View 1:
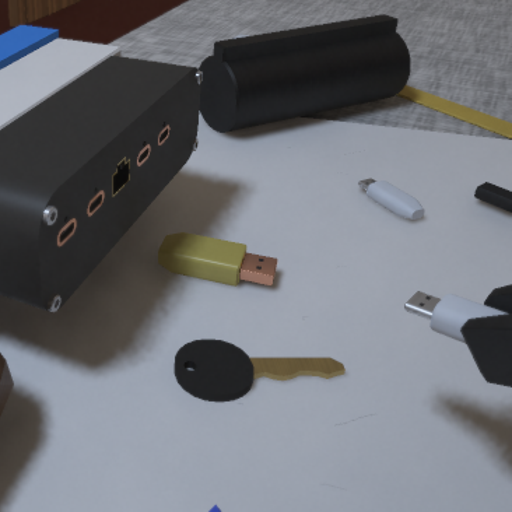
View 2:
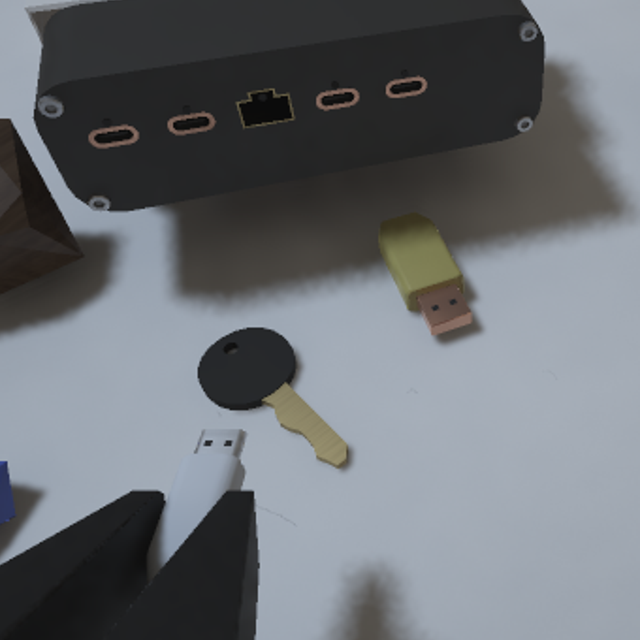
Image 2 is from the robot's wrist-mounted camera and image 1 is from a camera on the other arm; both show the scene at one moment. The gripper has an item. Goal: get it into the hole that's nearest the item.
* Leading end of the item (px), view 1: (411, 300)
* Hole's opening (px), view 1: (95, 203)
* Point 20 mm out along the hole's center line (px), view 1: (155, 218)
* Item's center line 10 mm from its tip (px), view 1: (452, 315)
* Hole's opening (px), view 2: (191, 123)
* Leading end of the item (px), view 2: (224, 432)
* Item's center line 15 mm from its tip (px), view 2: (201, 505)
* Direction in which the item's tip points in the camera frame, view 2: [0.00, -0.68, 0.73]
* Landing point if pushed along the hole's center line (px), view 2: (195, 139)
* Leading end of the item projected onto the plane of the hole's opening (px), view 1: (95, 217)
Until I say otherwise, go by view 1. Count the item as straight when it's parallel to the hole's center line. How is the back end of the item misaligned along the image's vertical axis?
Tilted down
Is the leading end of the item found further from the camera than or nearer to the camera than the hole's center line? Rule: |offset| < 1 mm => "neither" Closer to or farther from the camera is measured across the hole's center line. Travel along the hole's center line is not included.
Further
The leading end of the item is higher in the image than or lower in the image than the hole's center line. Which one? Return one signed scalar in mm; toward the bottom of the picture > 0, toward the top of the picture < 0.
4
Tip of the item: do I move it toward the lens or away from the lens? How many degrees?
Toward the lens, 18°
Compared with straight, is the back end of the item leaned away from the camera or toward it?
Toward the camera
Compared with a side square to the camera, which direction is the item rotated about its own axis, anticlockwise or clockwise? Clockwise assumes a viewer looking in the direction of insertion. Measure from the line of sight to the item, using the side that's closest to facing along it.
Anticlockwise
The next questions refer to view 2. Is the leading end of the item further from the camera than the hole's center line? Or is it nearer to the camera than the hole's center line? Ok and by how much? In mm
Further, 5 mm
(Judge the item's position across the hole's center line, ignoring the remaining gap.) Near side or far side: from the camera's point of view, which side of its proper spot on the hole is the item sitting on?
Far side
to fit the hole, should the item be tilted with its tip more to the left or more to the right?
left
